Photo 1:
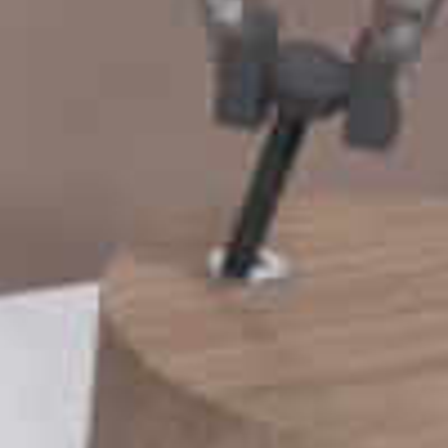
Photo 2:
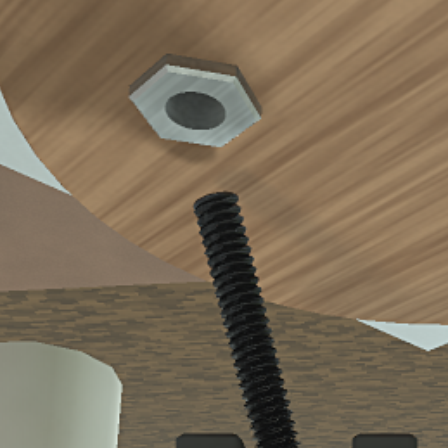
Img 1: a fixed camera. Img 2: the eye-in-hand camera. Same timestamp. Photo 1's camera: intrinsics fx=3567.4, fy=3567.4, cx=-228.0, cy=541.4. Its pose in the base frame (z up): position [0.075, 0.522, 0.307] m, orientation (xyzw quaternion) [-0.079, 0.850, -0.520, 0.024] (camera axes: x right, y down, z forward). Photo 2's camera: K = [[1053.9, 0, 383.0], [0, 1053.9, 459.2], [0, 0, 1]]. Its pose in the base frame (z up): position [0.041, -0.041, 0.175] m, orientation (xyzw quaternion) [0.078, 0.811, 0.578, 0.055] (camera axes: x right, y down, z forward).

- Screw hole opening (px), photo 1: (247, 261)
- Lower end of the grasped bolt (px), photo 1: (234, 270)
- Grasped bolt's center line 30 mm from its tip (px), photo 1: (296, 110)
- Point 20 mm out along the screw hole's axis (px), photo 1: (262, 131)
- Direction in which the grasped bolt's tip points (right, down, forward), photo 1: [-0.18, 0.67, 0.72]
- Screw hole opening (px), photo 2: (195, 111)
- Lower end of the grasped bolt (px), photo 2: (215, 199)
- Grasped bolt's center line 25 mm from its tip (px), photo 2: (273, 428)
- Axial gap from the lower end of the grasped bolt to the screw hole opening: 0.28 cm
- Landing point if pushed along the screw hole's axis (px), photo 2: (216, 176)
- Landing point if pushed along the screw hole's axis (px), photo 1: (232, 288)
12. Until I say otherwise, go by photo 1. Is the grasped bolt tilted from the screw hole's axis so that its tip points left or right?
Left
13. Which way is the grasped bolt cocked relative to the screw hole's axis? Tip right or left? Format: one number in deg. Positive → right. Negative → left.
-11.3
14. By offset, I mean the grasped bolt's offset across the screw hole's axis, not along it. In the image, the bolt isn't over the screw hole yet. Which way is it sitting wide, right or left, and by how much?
Left, 1.7 mm
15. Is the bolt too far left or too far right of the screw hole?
left
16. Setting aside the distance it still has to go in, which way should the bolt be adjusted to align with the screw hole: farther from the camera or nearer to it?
Farther
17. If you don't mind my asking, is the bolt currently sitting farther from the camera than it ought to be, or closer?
closer
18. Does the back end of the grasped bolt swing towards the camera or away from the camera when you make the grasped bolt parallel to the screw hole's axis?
Away
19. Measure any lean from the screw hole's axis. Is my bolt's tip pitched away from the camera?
Yes.
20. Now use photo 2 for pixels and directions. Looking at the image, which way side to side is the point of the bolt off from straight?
Left
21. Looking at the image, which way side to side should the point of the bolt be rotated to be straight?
Right
